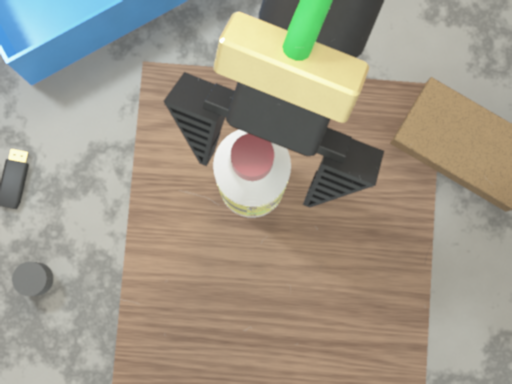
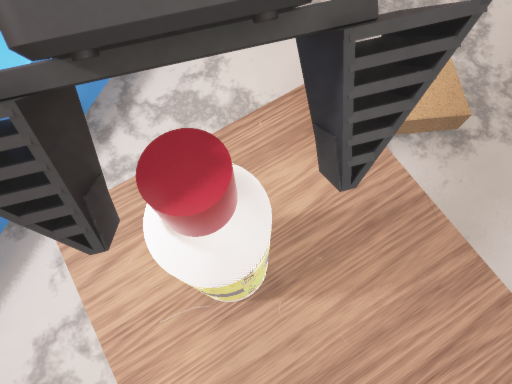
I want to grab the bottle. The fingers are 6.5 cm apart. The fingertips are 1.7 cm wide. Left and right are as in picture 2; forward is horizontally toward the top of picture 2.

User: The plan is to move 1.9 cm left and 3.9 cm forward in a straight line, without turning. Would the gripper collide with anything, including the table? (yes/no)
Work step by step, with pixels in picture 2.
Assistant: Path of the gripper's tip: (224, 207) to (172, 96)
Height above the table: 15.4 cm to 15.4 cm
Nothing is in the way.
Answer: no
